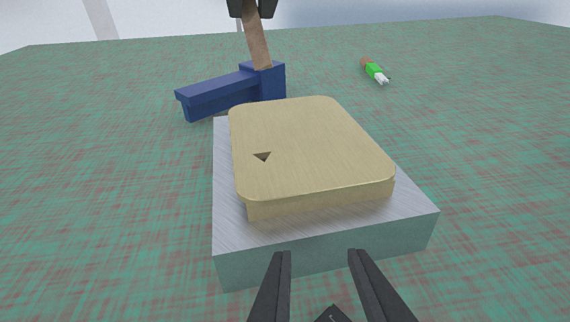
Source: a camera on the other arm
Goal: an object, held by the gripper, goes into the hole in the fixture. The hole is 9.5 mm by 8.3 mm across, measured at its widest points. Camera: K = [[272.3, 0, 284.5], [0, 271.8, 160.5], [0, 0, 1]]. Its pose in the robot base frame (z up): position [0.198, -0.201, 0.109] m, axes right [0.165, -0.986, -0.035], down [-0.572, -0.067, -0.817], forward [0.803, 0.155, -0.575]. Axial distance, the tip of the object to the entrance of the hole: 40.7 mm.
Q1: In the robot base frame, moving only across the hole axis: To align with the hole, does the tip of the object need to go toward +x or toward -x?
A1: -x

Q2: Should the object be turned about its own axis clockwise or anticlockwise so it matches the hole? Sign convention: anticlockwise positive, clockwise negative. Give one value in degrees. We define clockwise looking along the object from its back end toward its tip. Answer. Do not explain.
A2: -19.2

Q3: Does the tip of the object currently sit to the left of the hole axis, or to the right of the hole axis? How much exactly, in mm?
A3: right, 4.8 mm

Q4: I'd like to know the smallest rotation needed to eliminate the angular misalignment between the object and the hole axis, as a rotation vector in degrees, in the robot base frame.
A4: [17, -23, 0]

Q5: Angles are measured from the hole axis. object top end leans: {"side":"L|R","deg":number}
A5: {"side":"L","deg":10.4}

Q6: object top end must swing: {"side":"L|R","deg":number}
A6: {"side":"R","deg":10.4}

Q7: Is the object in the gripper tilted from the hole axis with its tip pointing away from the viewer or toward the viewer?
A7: toward

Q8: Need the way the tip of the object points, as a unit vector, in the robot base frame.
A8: [-0.38, -0.29, -0.88]
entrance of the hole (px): (262, 155)
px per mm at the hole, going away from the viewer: 1.2
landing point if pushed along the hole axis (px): (272, 154)
